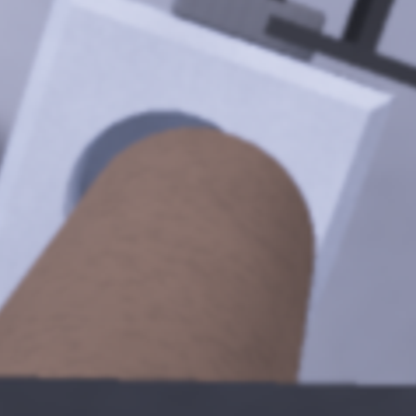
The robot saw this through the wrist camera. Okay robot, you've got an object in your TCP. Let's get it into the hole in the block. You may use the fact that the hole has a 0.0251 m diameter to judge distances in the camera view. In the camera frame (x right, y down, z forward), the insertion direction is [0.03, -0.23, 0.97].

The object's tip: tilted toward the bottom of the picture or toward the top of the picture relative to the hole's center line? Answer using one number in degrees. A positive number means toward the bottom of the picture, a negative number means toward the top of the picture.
-7
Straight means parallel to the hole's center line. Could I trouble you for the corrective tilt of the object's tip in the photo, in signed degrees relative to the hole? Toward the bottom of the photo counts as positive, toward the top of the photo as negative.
+7°
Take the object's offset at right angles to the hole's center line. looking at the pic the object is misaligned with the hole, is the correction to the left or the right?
to the left
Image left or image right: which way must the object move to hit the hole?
Image left
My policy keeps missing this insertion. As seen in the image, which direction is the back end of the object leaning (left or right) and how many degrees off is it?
Left, 4 degrees
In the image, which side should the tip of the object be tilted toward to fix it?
Left
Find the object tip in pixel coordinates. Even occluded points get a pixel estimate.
(198,241)
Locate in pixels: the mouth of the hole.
(164,212)
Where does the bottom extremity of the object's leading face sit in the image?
(200,335)
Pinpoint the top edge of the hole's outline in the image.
(163,109)
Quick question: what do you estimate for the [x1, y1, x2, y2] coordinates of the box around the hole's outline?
[63, 109, 265, 311]
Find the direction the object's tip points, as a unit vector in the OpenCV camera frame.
[0.10, -0.35, 0.93]
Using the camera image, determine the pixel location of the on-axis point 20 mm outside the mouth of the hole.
(153,233)
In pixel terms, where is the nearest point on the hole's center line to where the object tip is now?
(146,246)
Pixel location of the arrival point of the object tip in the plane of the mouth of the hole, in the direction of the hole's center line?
(208,207)
